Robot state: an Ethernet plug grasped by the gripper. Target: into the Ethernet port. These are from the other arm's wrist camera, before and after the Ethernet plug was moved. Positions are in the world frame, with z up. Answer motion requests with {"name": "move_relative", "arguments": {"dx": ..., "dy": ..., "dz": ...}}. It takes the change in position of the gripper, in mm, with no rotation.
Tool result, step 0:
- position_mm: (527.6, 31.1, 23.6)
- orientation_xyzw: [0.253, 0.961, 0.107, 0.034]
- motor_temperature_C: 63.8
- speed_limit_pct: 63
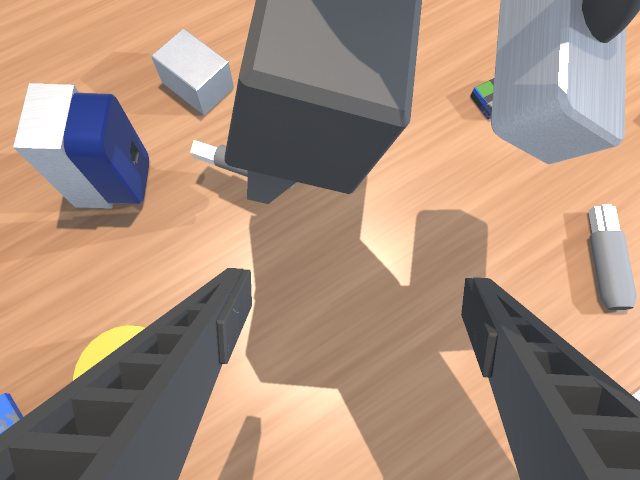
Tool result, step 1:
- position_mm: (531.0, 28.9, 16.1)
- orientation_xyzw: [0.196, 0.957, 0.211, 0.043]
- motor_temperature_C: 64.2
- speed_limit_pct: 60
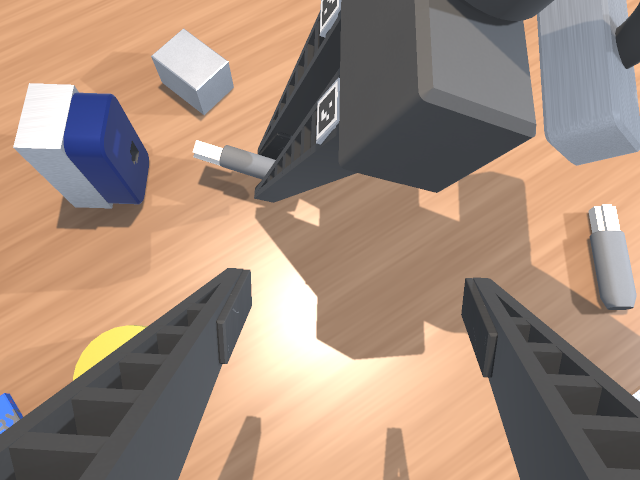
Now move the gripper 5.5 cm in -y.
{"name": "move_relative", "arguments": {"dx": 0.0, "dy": -55.0, "dz": 0.0}}

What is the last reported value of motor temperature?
64.2 C
